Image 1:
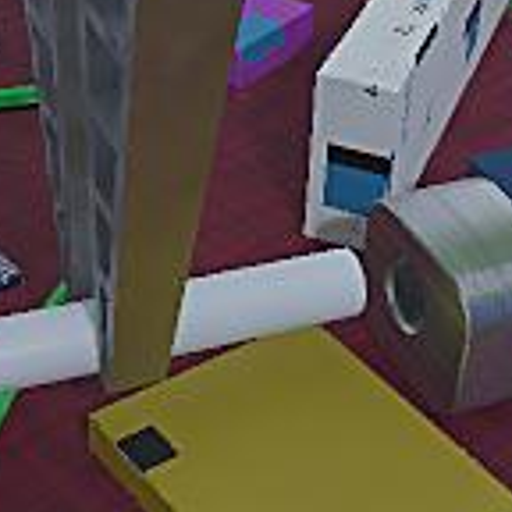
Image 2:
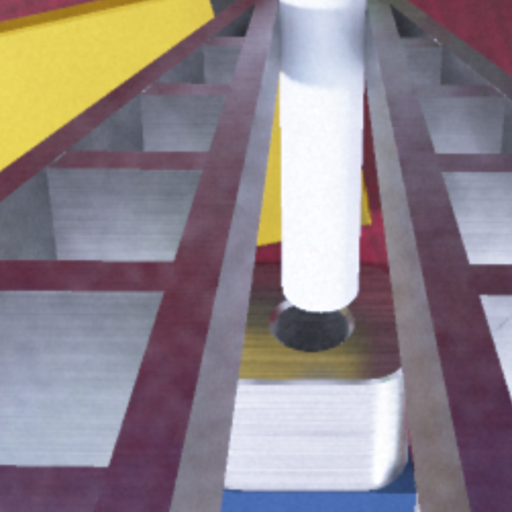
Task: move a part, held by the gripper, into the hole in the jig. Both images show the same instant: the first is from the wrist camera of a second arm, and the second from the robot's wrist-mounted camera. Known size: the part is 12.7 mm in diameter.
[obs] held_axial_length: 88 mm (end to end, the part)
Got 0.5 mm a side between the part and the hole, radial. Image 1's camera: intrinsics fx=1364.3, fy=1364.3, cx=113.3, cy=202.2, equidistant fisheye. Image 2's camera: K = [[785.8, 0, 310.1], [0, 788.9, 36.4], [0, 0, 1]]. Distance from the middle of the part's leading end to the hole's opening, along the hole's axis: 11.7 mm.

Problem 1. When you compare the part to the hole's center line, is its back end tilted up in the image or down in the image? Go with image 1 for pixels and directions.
Up
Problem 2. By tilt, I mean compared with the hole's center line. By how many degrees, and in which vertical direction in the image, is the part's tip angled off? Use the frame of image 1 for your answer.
2° down
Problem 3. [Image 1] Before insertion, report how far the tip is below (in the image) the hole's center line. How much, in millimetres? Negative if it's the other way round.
-5.1
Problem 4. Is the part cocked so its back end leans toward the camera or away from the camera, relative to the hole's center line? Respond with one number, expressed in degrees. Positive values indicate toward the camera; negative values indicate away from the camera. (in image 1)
1
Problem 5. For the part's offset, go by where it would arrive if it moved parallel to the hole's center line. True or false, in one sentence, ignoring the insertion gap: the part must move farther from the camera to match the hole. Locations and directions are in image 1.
True, it must move farther from the camera.
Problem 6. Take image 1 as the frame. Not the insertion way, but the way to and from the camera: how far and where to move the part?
2.7 mm farther from the camera
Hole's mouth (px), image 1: (405, 295)
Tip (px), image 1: (349, 281)
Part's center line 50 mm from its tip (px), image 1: (92, 336)
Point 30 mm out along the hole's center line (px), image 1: (261, 332)
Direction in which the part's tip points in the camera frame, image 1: [0.95, -0.17, 0.28]
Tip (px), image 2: (320, 286)
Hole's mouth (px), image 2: (311, 322)
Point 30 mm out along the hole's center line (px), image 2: (311, 173)
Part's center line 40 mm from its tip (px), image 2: (322, 66)
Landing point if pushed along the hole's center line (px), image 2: (320, 343)
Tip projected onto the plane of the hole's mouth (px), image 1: (404, 267)
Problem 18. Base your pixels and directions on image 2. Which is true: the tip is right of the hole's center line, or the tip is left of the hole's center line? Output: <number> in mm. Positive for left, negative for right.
-1.6
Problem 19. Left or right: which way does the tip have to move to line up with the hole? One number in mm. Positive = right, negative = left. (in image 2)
-1.6
